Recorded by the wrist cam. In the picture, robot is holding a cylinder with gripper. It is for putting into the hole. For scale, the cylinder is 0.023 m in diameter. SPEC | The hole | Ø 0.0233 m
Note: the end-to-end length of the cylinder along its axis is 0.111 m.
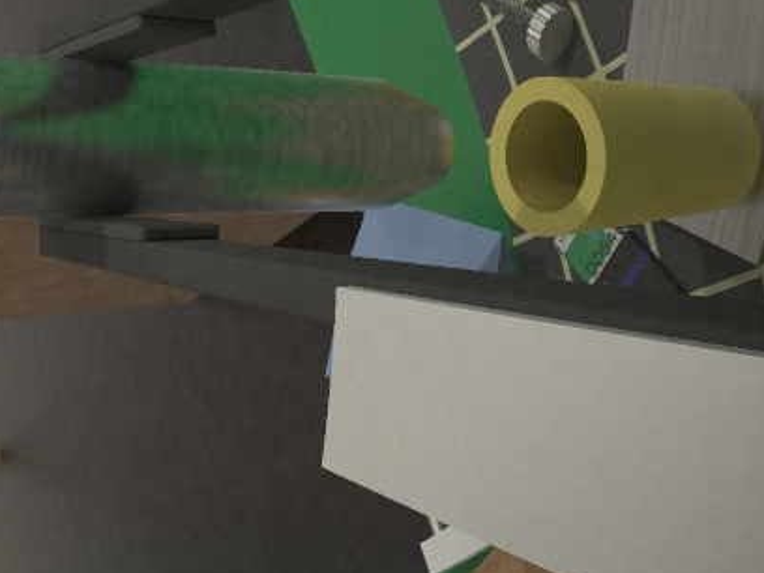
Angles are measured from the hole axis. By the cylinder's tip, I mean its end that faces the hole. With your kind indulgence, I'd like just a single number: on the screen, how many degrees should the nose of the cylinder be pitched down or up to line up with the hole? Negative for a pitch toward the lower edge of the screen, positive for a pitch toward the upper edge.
+2.2°
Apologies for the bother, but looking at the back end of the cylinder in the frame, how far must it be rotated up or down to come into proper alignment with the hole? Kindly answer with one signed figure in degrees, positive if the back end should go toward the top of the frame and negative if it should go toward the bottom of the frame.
-2.2°
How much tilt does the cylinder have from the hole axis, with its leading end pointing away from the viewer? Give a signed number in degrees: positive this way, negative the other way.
1.6
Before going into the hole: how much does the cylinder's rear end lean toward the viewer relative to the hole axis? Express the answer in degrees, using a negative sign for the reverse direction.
1.6
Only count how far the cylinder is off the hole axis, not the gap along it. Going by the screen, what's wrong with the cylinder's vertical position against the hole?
It's high
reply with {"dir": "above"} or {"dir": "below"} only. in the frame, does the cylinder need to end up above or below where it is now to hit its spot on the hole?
{"dir": "below"}
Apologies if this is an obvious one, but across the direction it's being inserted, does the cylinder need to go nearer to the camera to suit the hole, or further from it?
nearer
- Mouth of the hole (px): (544, 156)
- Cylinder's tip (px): (424, 146)
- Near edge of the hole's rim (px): (587, 155)
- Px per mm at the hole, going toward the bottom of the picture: 4.9
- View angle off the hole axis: 36.5°
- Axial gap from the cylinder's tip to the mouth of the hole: 36.1 mm
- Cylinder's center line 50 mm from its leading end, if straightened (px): (203, 153)
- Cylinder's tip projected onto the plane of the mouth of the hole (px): (535, 143)
